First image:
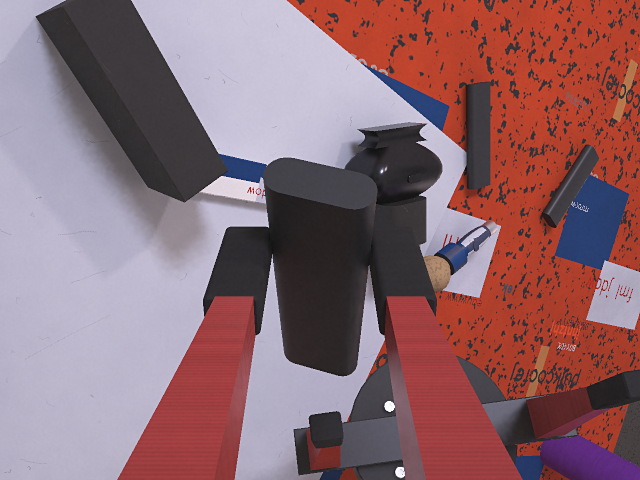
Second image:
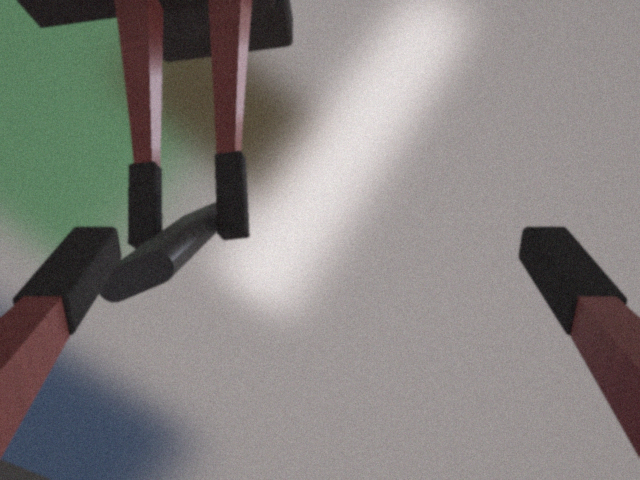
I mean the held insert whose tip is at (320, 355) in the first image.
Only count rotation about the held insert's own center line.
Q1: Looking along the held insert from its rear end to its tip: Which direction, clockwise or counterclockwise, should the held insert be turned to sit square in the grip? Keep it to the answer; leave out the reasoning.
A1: counterclockwise
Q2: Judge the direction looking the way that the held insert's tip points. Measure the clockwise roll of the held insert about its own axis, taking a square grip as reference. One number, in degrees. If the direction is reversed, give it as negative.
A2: 17
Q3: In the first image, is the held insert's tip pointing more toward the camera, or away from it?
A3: away
